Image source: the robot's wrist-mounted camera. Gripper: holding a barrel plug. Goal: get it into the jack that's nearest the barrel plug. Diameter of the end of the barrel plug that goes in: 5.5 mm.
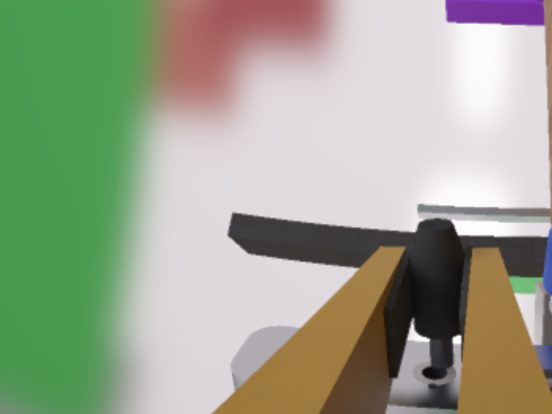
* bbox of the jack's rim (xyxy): [421, 365, 447, 380]
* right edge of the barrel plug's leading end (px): [450, 365]
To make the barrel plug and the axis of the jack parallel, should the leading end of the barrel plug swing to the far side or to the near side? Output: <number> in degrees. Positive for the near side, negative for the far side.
-3
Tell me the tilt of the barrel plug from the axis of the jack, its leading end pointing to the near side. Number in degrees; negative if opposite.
3
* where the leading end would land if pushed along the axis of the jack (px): [442, 369]
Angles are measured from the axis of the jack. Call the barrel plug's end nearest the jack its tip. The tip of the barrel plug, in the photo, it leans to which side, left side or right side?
right
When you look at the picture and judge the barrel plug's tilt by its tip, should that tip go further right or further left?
The tip should go further left.
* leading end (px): [442, 365]
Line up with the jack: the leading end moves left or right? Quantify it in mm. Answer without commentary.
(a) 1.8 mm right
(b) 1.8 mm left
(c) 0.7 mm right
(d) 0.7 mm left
b
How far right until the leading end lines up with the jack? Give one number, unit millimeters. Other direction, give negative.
-1.8
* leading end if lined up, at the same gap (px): [434, 369]
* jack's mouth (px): [434, 372]
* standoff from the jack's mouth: 1.2 mm
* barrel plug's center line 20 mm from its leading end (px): [438, 293]
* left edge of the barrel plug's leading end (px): [434, 365]
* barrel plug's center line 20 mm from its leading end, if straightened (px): [443, 295]
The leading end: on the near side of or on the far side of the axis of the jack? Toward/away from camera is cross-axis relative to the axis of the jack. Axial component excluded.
far side
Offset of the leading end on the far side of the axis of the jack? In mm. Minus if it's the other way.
1.5
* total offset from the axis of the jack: 2.3 mm
